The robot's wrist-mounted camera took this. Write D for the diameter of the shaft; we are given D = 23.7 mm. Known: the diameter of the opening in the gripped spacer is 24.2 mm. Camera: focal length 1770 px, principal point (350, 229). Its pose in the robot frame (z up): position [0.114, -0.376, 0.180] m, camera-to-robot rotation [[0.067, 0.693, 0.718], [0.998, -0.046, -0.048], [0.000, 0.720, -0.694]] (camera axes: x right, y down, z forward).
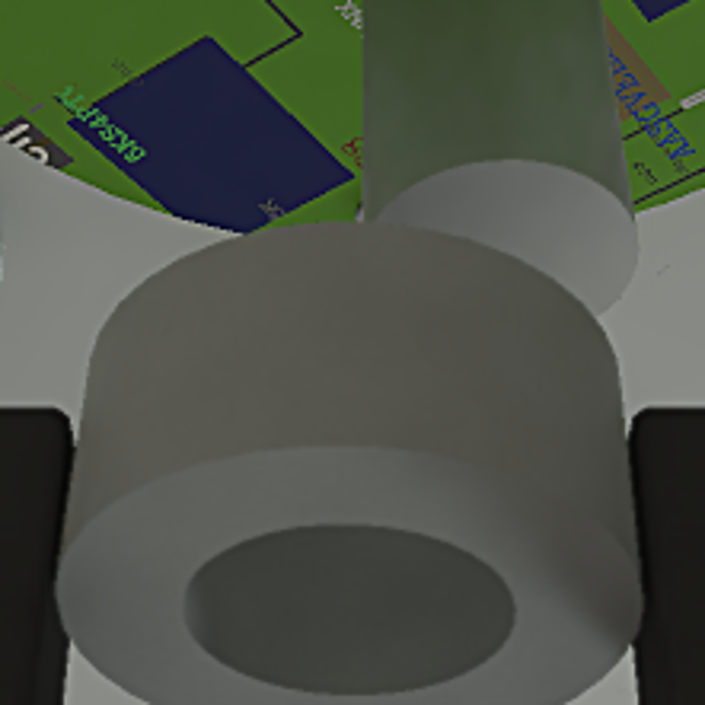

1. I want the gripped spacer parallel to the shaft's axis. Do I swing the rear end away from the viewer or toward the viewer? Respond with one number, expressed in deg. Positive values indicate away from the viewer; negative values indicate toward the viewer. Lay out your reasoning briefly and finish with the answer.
Leading end at (353, 397)
10 mm back along its center line: (351, 503)
If it were straight, that would be at (354, 501)
The difference has a component of 2.2 px away from the viewer
At about 7.72 px/mm, that's 2.2 / 7.72 = 0.3 mm
Its rear end leans asin(0.3 / 10) = 2° that way, so its leading end points toward the viewer
Final answer: -2
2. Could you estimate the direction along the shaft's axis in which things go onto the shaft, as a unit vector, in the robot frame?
[0.00, 0.00, -1.00]
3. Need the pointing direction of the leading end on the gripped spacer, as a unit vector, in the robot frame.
[-0.03, 0.02, -1.00]
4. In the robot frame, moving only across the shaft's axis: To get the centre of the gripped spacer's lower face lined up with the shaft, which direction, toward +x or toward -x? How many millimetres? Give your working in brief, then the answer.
Move to the right ≈ 12.6 mm, along [0.01, 1.00, 0.00]
Move away from the viewer ≈ 1.3 mm, along [1.00, -0.01, 0.00]
x: 12.6 × 0.01 + 1.3 × 1.0 = 1.4 mm
Final answer: 1.4 mm +x
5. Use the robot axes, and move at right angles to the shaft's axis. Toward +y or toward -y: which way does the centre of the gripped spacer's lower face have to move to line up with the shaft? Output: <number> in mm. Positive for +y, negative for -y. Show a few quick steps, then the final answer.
Move to the right ≈ 12.6 mm, along [0.01, 1.00, 0.00]
Move away from the viewer ≈ 1.3 mm, along [1.00, -0.01, 0.00]
y: 12.6 × 1.0 + 1.3 × -0.01 = 12.6 mm
Final answer: 12.6
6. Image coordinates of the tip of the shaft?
(500, 259)
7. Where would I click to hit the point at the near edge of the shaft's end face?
(500, 160)
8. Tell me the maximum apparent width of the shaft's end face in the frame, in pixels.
276
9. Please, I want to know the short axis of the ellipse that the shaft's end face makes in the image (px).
186
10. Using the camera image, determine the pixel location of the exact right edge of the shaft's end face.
(638, 253)
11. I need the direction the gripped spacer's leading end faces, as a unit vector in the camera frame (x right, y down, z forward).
[0.02, -0.74, 0.67]
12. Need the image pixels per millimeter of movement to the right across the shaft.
11.7
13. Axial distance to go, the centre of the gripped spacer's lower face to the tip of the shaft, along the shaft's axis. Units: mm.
15.6 mm
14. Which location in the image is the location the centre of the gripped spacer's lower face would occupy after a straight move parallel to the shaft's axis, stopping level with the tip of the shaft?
(353, 255)
